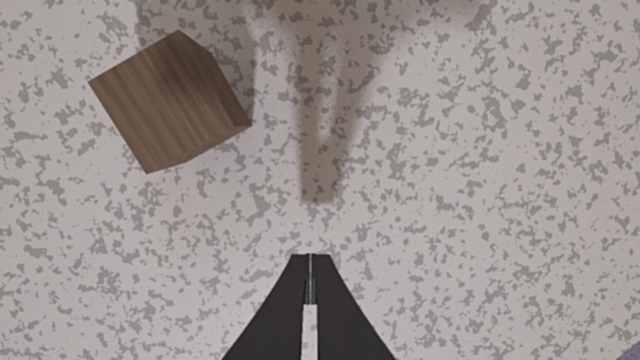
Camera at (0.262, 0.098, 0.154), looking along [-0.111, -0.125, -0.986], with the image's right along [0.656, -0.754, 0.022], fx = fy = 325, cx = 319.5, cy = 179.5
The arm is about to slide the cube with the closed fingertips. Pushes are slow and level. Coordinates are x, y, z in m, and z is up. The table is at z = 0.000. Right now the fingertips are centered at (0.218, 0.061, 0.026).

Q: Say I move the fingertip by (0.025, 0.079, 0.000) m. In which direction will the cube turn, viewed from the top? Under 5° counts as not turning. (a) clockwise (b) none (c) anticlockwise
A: c

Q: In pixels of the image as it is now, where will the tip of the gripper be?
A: (195, 89)
